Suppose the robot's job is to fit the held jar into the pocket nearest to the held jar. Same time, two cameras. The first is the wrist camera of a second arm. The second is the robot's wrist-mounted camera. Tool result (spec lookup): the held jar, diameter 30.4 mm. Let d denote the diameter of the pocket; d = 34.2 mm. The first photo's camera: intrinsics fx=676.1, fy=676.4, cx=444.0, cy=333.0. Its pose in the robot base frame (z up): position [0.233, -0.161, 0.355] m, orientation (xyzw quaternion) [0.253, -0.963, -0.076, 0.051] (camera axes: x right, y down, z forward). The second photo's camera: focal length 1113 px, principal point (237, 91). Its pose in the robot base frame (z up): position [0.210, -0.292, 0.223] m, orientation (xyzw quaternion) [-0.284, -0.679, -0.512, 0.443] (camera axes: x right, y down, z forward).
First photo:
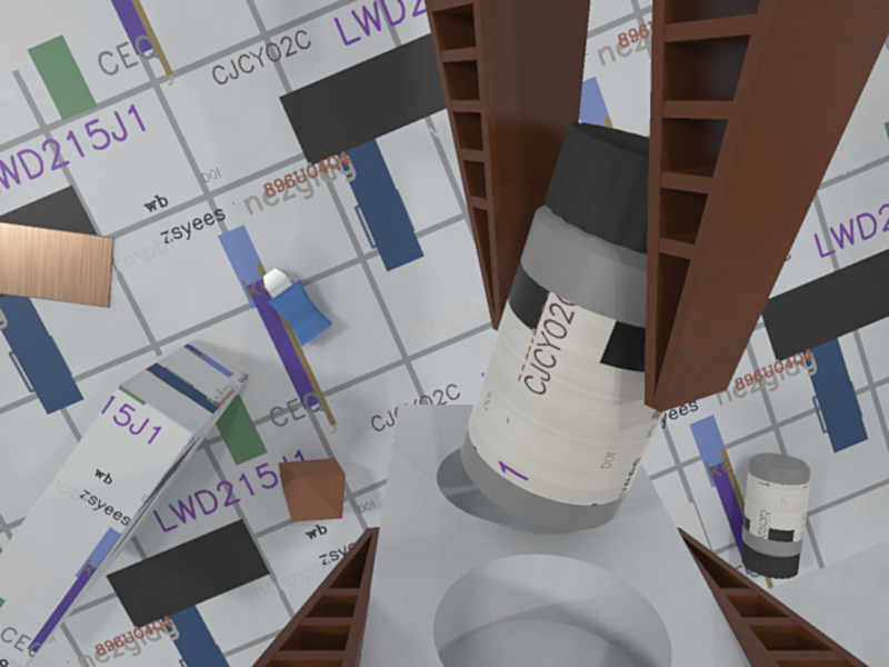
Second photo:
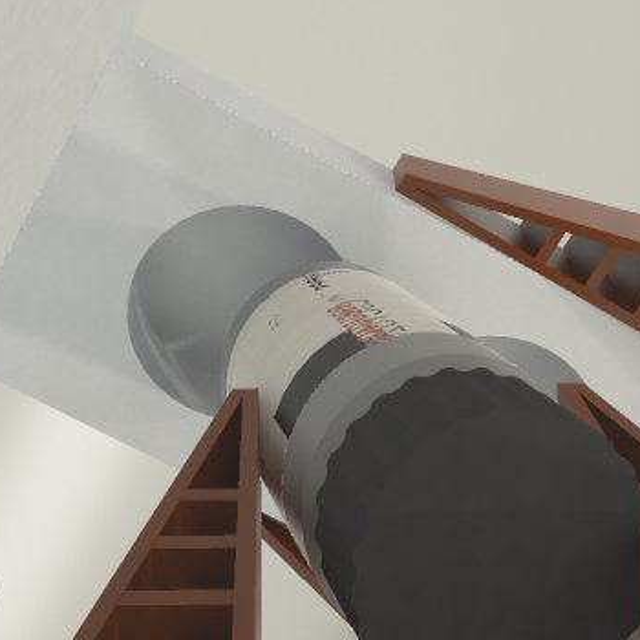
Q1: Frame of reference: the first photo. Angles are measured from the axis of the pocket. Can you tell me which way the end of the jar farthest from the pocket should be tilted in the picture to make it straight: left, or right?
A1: Left
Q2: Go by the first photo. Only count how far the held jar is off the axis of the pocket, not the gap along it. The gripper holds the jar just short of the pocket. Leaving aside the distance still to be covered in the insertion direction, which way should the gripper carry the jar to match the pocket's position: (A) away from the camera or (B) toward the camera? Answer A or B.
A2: A
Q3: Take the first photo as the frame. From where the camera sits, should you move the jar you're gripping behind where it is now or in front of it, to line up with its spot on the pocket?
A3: Behind
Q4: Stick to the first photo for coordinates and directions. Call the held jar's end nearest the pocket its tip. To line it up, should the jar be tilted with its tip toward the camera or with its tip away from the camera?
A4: Tilt it 4.5° with its tip toward the camera.
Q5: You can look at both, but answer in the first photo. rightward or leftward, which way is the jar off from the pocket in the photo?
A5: rightward
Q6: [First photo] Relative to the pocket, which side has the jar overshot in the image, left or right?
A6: Right
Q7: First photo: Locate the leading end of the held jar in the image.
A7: (537, 479)
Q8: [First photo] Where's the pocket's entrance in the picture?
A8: (519, 476)
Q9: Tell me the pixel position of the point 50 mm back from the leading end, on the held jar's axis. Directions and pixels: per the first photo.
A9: (636, 224)
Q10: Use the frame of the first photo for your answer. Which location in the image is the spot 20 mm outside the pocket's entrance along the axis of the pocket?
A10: (523, 387)
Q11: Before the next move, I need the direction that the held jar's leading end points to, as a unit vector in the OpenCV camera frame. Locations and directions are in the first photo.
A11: [-0.24, 0.87, 0.42]
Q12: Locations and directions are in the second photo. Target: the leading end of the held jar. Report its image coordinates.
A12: (322, 363)
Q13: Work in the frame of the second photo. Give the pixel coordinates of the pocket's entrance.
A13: (241, 315)
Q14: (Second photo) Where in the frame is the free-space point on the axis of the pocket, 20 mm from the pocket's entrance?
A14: (238, 379)
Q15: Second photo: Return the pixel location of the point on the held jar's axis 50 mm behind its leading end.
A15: (458, 513)
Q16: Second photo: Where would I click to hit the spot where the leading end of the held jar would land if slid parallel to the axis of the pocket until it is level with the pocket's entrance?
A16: (320, 342)
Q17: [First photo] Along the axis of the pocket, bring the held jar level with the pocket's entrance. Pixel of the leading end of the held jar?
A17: (536, 511)
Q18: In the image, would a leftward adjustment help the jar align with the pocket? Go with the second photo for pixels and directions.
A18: Yes
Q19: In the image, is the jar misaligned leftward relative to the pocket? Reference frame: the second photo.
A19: No
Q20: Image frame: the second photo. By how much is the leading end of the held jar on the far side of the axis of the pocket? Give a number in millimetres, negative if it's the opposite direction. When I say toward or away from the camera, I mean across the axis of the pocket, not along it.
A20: 4.7
